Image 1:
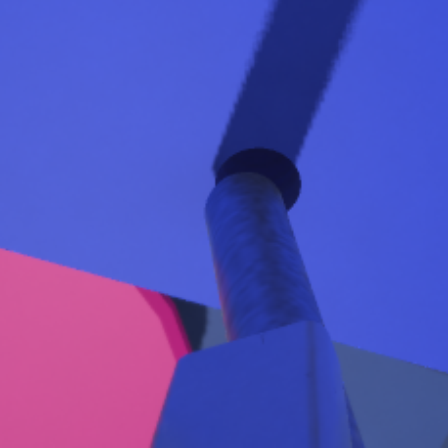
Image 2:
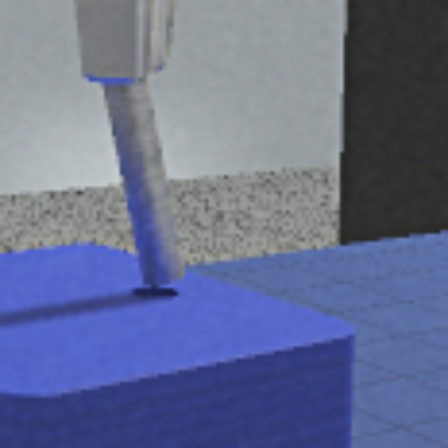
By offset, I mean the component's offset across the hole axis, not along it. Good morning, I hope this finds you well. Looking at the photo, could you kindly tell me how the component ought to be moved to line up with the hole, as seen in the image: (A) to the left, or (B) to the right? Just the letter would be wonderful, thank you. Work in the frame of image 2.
A
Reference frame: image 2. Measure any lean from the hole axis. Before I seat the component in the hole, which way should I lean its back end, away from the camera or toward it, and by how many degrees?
Away from the camera, by 6 degrees.
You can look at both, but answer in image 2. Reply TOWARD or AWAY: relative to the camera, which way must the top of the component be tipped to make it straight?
AWAY
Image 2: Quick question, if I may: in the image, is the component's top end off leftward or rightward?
It is off 12° leftward.
